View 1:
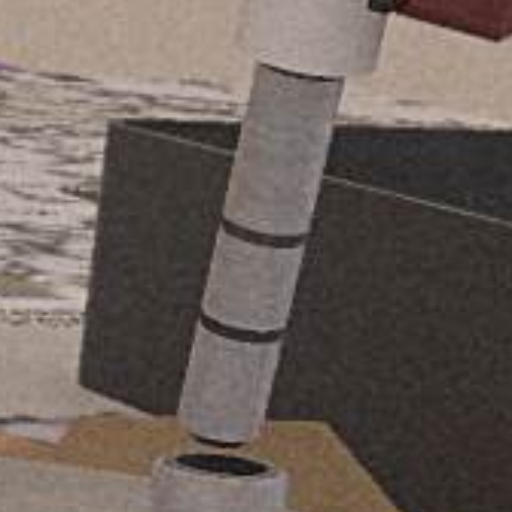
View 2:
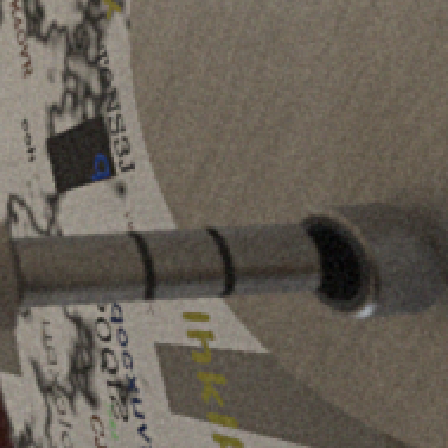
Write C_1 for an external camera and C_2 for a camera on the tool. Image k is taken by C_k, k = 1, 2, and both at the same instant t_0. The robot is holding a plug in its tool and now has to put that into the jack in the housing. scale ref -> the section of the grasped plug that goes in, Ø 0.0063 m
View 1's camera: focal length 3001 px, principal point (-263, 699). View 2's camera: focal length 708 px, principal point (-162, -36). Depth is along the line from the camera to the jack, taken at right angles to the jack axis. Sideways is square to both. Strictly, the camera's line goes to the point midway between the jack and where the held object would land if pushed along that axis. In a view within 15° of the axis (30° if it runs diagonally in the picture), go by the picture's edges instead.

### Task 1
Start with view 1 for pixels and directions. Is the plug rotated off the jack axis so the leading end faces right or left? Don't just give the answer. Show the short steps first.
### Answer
Leading end at (215, 436)
30 mm back along its center line: (304, 54)
If it were straight, that would be at (268, 35)
The difference has a component of 37.5 px right
At about 14.08 px/mm, that's 37.5 / 14.08 = 2.7 mm
Its tail end leans asin(2.7 / 30) = 5° that way, so its leading end points left
Answer: left
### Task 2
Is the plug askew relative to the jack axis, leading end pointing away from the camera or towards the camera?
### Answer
away
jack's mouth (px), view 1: (221, 464)
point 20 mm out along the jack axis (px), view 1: (256, 203)
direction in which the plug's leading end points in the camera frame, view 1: [-0.13, 0.87, 0.48]
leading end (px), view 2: (309, 256)
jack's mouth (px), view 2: (329, 262)
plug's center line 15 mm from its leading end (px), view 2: (157, 264)
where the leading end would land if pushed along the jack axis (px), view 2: (328, 254)
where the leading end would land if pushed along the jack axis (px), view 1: (212, 464)
